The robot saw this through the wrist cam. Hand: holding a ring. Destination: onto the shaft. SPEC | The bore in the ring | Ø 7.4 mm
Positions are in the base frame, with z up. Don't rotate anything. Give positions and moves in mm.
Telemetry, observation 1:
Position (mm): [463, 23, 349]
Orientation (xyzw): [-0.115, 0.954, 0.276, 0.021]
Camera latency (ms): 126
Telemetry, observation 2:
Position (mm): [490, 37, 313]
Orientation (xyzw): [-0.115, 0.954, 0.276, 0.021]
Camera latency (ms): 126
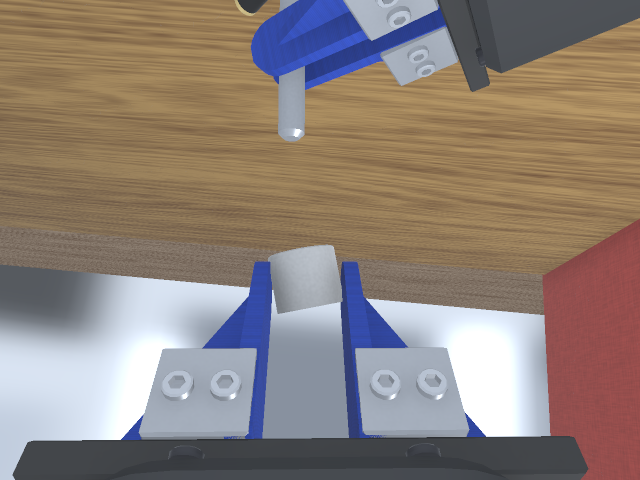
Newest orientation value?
[-0.115, 0.954, 0.276, 0.021]
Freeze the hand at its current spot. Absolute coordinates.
[490, 37, 313]
